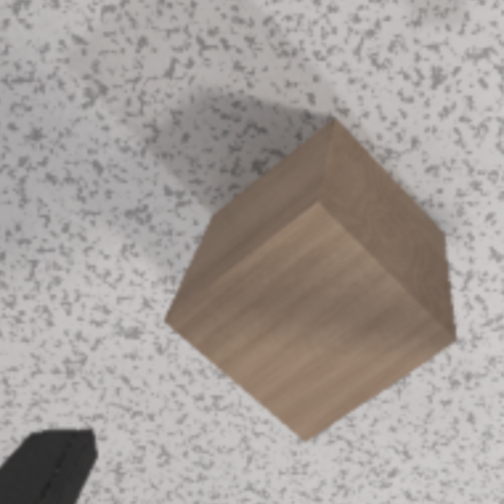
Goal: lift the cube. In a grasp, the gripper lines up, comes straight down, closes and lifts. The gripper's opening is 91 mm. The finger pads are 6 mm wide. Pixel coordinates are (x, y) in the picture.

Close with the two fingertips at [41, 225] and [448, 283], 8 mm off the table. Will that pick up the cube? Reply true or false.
false
